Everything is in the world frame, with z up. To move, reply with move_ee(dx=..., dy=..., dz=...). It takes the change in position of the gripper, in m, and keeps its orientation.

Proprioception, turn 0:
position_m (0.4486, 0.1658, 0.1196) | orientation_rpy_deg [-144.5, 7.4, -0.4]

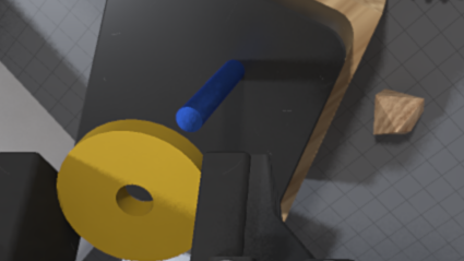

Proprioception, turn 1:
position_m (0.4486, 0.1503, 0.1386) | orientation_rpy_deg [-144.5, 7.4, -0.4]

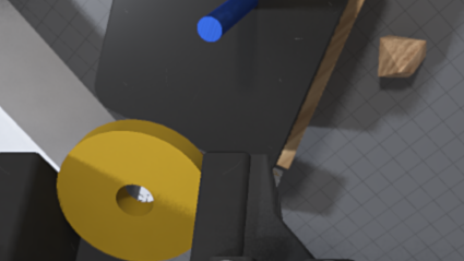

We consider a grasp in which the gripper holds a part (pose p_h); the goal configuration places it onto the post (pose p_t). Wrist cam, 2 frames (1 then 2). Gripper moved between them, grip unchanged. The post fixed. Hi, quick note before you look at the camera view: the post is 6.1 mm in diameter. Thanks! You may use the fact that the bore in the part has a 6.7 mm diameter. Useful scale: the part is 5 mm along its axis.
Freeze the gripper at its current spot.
move_ee(dx=0.0000, dy=0.0000, dz=0.0000)

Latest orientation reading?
[-144.5, 7.4, -0.4]

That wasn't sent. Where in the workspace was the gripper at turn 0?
(0.4486, 0.1658, 0.1196)
